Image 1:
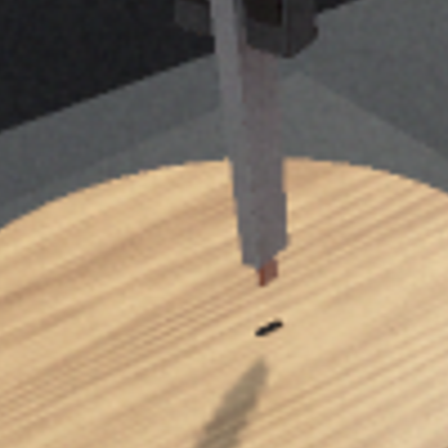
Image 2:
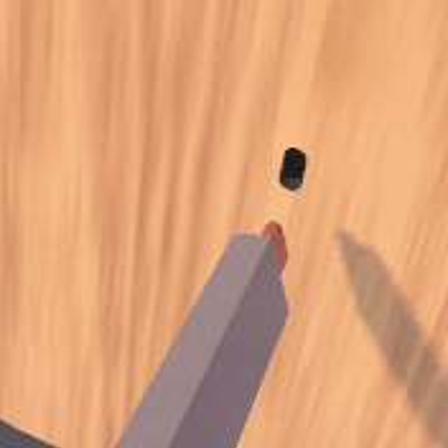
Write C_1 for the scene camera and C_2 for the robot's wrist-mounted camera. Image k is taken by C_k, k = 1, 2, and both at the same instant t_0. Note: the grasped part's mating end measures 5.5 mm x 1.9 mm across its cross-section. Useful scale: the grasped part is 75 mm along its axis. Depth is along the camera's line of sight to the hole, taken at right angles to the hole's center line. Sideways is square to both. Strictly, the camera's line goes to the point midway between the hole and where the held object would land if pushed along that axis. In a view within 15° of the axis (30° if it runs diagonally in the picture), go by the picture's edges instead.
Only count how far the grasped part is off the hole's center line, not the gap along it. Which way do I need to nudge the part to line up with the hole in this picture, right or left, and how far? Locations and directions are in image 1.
Left, 1 mm

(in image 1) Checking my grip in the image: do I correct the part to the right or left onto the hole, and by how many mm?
Left, 1 mm

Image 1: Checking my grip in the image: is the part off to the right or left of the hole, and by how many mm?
Right, 1 mm

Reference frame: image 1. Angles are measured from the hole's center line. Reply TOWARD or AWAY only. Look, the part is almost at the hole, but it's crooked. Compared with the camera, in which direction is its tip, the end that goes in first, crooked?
TOWARD

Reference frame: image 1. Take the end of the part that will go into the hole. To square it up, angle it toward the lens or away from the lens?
Away from the lens

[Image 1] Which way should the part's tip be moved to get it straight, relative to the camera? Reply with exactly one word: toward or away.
away

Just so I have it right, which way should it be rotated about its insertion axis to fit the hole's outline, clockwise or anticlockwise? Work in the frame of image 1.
Clockwise

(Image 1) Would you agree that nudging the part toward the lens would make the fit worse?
Yes

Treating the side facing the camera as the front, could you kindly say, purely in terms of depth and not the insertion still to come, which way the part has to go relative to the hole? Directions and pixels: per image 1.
Toward the back

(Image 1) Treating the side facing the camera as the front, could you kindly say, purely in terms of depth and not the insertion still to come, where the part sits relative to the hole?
In front of it
